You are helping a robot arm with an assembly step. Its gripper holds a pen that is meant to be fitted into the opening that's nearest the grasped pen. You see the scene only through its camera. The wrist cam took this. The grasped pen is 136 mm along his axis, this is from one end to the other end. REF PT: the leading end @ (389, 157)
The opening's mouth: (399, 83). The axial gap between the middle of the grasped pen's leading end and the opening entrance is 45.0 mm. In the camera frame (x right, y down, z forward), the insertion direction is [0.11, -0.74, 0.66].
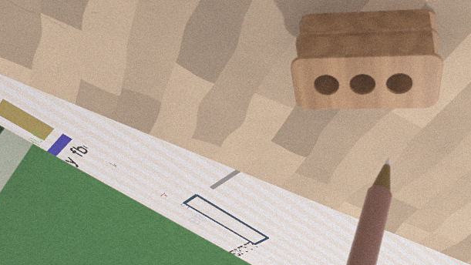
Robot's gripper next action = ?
Swing the pen's rear end 11 degrees right and 5 degrees farther from the camera, pivoting on its leading end. Shift the pen 5 mm right. Then push it straight in.
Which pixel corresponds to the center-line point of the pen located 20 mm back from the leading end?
(379, 195)
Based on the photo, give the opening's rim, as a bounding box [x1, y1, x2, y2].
[386, 73, 412, 94]
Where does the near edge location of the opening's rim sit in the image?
(399, 73)
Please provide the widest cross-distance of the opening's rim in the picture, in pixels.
27
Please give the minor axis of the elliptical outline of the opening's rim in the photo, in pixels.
21
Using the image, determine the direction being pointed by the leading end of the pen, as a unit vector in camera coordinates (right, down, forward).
[0.30, -0.68, 0.67]
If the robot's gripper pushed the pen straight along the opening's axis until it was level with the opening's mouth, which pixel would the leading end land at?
(387, 84)
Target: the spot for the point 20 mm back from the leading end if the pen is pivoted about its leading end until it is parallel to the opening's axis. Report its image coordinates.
(389, 198)
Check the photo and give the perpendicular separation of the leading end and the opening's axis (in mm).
5
